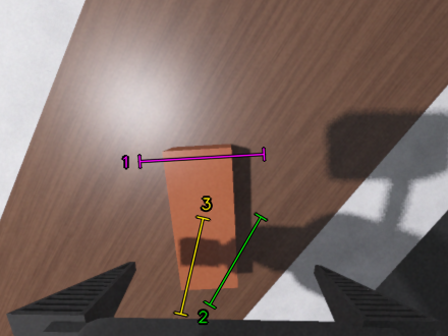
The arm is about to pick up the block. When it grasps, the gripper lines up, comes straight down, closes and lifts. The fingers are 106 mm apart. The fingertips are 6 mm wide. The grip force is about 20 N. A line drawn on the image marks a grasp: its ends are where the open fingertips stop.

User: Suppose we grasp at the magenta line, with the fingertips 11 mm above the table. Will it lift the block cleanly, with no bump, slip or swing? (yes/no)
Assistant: yes
